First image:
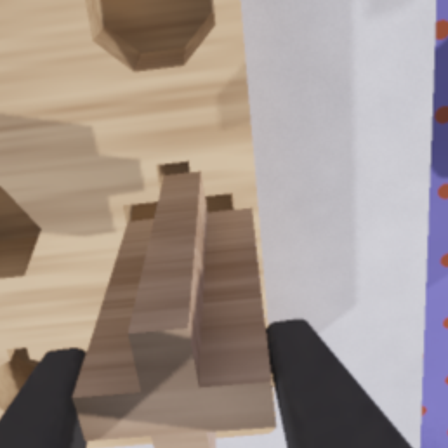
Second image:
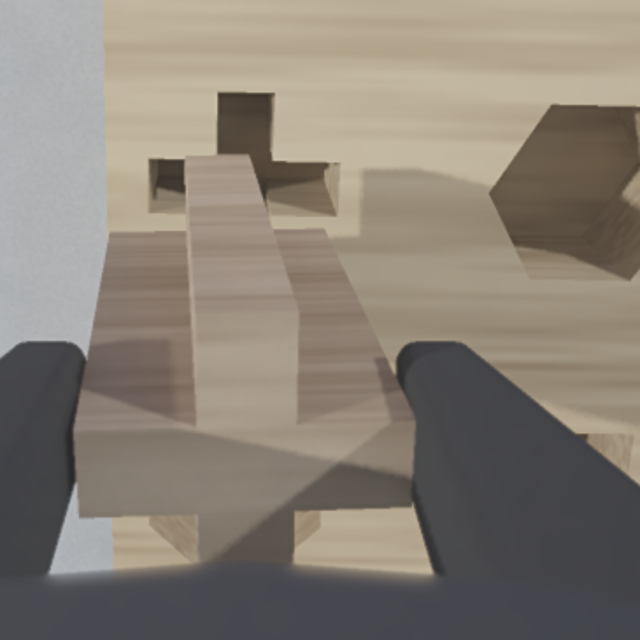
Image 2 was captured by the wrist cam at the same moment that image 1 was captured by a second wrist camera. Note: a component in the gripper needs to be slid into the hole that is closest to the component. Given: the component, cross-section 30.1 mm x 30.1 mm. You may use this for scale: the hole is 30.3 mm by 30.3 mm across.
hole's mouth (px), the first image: [179, 213]
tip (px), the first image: [191, 231]
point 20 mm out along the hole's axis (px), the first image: [178, 247]
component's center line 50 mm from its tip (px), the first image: [179, 365]
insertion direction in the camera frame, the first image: [0.01, -0.41, 0.91]
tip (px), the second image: [217, 259]
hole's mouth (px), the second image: [243, 188]
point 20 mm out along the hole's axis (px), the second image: [246, 222]
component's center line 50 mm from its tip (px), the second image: [239, 415]
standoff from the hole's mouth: 0.0218 m
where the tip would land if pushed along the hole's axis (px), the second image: [218, 218]
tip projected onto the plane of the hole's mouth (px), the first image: [191, 195]
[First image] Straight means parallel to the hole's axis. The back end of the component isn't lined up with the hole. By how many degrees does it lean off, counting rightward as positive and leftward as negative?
-3°
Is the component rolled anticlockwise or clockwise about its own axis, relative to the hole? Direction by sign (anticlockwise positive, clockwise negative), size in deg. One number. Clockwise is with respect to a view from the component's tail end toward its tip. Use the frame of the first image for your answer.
1
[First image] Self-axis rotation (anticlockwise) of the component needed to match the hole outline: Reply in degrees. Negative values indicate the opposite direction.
-1
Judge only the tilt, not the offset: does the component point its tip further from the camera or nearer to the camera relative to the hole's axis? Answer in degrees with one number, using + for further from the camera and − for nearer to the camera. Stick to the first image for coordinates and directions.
0
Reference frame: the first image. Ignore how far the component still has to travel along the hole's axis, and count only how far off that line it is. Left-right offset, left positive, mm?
-3.2 mm
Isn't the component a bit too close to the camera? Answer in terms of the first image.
Yes
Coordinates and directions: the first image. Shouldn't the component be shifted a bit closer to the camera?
No
